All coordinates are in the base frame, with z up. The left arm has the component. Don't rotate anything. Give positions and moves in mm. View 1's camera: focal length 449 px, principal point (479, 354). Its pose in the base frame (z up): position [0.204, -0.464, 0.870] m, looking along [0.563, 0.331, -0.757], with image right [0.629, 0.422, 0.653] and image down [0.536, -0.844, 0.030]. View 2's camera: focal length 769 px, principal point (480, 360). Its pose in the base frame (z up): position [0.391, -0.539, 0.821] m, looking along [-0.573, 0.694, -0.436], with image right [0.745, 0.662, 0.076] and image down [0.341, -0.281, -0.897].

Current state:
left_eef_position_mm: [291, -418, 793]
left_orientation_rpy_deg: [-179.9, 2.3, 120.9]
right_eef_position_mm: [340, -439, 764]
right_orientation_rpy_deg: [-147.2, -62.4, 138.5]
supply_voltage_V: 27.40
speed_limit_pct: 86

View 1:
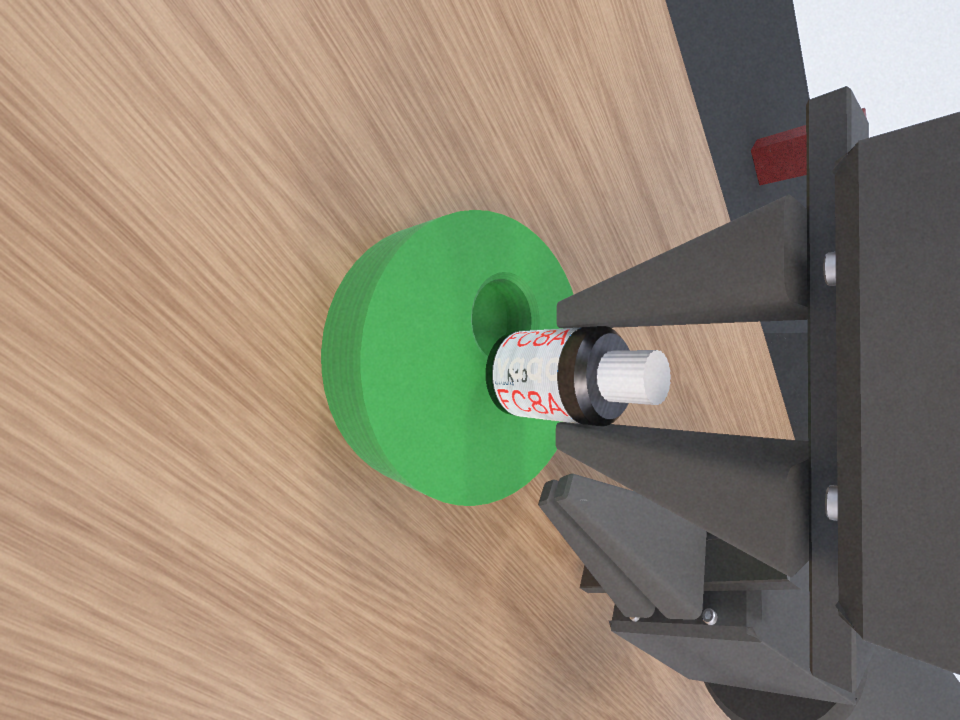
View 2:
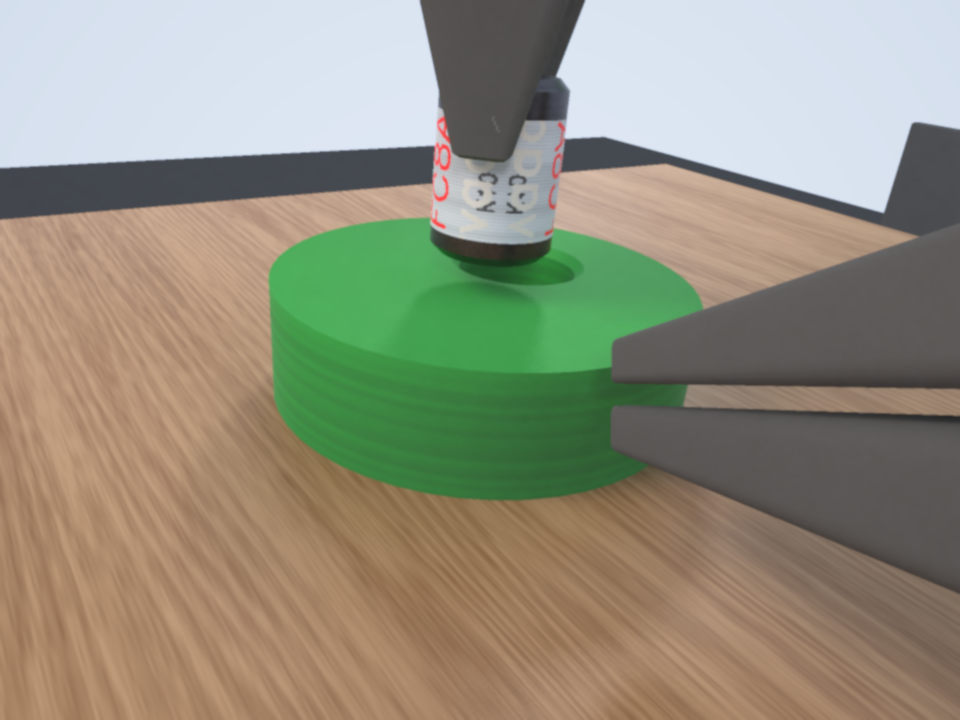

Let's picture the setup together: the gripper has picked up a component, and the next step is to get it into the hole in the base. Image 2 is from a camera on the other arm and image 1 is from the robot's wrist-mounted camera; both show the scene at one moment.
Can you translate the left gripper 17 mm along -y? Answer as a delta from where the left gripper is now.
[0, -17, 0]
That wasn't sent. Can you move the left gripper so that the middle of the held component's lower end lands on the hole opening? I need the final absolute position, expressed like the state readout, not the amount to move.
[286, -401, 786]
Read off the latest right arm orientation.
[-147.2, -62.4, 138.5]
